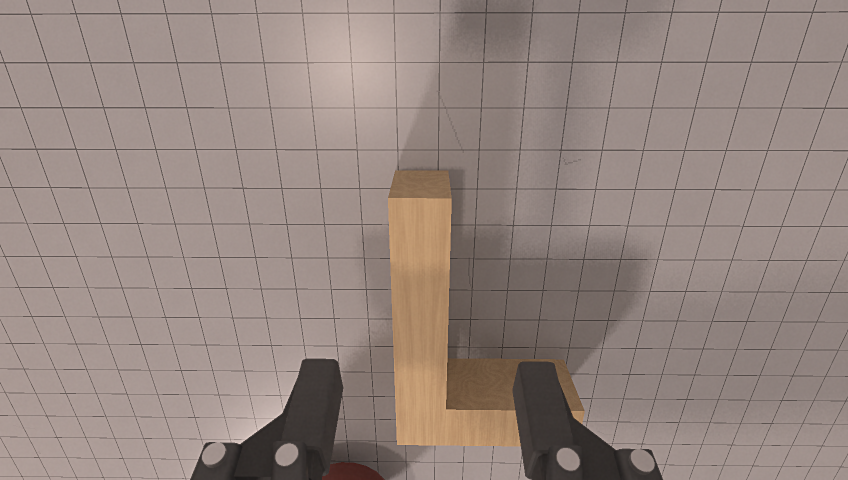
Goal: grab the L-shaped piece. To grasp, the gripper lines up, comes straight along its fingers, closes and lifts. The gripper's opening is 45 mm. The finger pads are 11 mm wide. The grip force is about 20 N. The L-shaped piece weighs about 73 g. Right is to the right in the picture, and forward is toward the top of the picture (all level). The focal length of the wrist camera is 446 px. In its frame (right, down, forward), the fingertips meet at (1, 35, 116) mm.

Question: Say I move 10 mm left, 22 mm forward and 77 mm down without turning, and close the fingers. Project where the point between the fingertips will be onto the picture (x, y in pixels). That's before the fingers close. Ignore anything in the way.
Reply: (404, 194)

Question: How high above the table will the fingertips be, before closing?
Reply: 6 mm

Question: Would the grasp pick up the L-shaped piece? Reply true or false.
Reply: true
